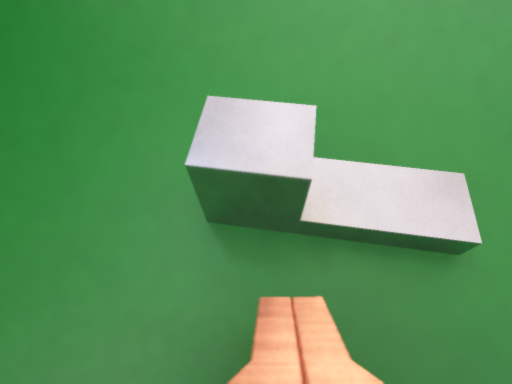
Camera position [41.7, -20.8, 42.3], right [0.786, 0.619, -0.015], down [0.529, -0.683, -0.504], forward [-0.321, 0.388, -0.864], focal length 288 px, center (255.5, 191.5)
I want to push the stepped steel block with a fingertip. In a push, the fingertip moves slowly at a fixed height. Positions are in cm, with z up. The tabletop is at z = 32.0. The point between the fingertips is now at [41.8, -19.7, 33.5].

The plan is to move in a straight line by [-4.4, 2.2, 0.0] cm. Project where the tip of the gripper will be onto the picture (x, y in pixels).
[223, 190]

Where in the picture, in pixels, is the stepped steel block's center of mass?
[301, 182]

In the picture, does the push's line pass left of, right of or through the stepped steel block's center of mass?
Left of it

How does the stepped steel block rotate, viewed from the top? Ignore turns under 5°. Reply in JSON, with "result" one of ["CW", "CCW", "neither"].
{"result": "CW"}
